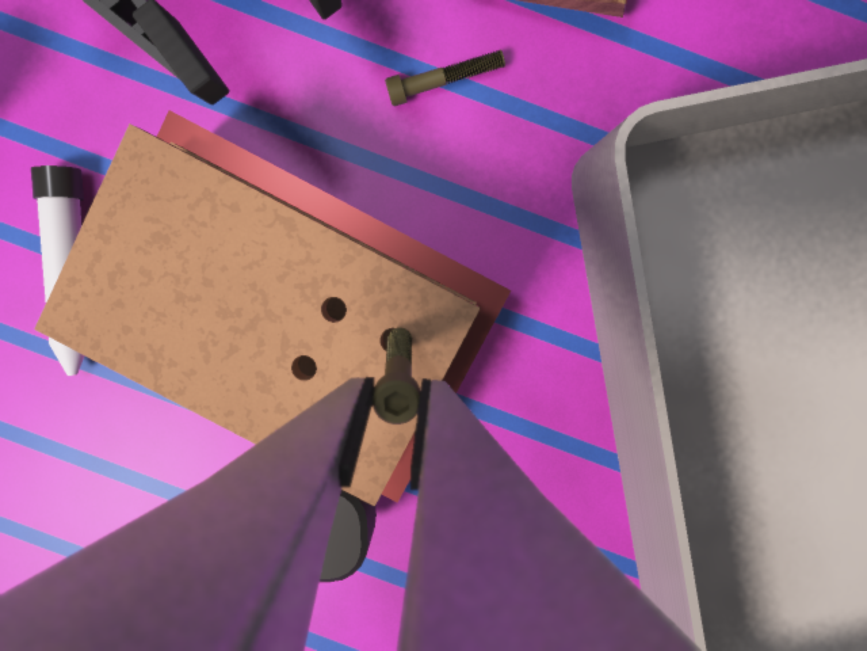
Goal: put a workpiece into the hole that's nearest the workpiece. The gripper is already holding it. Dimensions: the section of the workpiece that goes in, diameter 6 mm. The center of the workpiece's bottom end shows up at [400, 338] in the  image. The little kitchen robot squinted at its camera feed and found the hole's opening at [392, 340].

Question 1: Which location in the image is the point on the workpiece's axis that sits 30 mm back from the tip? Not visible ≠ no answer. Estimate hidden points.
[397, 385]

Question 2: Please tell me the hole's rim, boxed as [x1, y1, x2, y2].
[380, 327, 405, 353]

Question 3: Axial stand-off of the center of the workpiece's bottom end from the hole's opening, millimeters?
Unclear when looking along the axis: roughly 0 to 11 mm. A side view would help.

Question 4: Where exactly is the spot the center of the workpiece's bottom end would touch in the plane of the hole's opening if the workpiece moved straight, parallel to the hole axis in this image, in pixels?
[400, 337]

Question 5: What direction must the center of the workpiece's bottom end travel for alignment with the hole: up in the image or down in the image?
Down

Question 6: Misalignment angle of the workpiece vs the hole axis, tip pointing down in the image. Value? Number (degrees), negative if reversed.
-13

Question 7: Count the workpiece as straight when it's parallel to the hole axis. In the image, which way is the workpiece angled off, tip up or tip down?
Tip up

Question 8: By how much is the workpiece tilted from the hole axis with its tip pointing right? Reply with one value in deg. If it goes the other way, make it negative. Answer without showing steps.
-3

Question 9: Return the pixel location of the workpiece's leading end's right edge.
[411, 338]

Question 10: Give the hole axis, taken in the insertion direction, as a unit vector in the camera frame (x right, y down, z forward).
[0.03, -0.09, 1.00]

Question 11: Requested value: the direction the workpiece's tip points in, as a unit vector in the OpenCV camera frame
[-0.03, -0.30, 0.95]

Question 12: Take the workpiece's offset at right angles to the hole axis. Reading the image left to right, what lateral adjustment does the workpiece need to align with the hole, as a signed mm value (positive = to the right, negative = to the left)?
-1.9 mm

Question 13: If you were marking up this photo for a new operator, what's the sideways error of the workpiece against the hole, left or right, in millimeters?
Right, 1.9 mm
